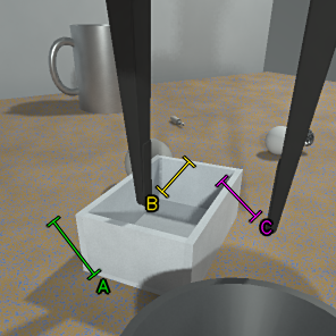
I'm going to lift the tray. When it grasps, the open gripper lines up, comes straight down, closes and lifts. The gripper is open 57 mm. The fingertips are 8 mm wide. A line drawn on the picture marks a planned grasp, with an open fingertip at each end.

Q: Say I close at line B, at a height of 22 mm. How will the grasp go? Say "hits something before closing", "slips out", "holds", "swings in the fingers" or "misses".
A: holds
